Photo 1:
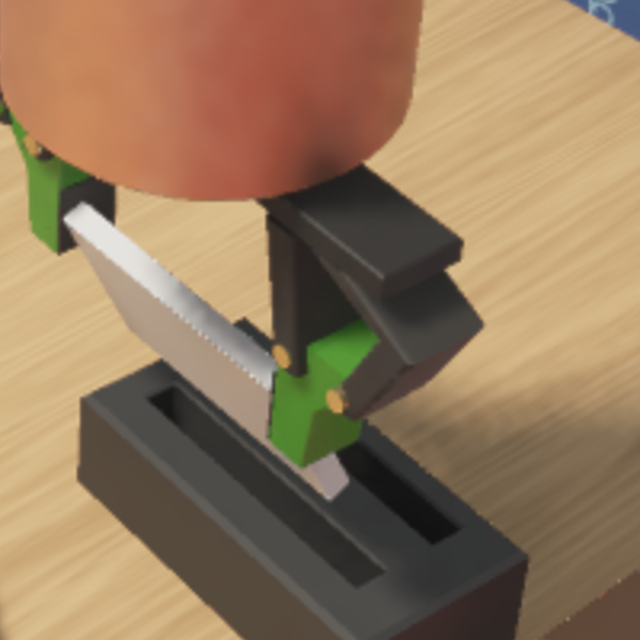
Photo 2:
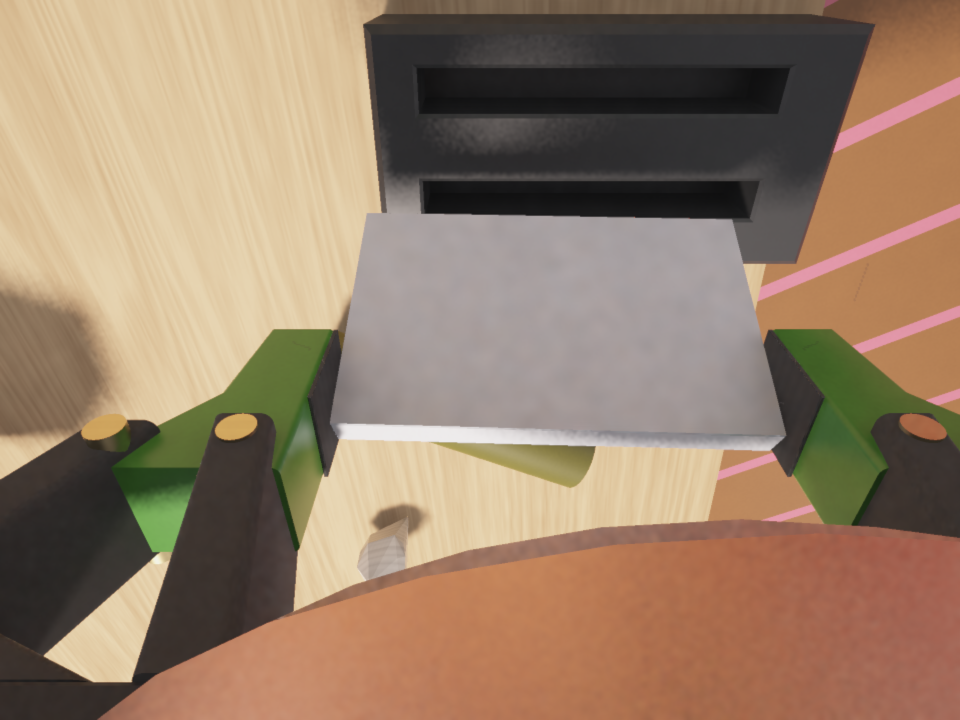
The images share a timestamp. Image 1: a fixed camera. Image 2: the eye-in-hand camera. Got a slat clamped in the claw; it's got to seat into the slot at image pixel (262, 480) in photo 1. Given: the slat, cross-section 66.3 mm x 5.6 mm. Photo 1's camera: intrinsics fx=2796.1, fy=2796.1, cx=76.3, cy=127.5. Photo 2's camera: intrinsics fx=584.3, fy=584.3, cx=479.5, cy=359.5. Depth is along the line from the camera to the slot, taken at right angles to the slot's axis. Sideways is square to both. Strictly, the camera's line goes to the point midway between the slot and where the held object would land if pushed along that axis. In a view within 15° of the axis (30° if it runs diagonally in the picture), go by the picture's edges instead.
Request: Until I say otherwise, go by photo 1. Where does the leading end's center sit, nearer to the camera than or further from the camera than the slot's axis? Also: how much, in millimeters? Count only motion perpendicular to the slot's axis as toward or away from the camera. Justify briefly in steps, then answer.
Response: Photo 1: leading end at (235, 403), slot at (262, 480)
Photo 2: leading end at (546, 226), slot at (589, 201)
Let g be the gap along the axis, d the offset away from photo 1's camera, and s the offset to the right in photo 1
s ≈ -7.0 mm
In photo 1 it looks 15.2 mm out along the axis: 0.72 g + 0.69 d + 0.01 s = 15.2
In photo 2 it looks 0.5 mm out along the axis: 0.37 g - 0.89 d - 0.28 s = 0.5
Solving: g = 14.0 mm, d = 7.5 mm
Answer: further, 7.5 mm
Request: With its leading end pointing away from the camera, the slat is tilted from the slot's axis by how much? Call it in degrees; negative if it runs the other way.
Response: 17
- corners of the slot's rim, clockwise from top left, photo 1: (146, 396), (174, 382), (385, 569), (356, 586)
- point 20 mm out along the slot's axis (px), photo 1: (268, 409)
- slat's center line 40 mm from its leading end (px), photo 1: (176, 298)
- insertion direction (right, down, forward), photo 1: [-0.03, 0.80, 0.60]
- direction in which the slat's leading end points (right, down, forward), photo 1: [0.33, 0.59, 0.74]
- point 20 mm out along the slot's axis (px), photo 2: (607, 239)
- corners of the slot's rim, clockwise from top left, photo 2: (422, 182), (761, 182), (751, 219), (424, 219)
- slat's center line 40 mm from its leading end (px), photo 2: (553, 423)
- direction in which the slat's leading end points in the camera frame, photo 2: [0.03, -0.86, 0.51]
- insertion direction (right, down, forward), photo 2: [0.00, -0.56, 0.83]
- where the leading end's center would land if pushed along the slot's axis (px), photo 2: (540, 200)
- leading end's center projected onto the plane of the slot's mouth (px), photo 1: (231, 452)
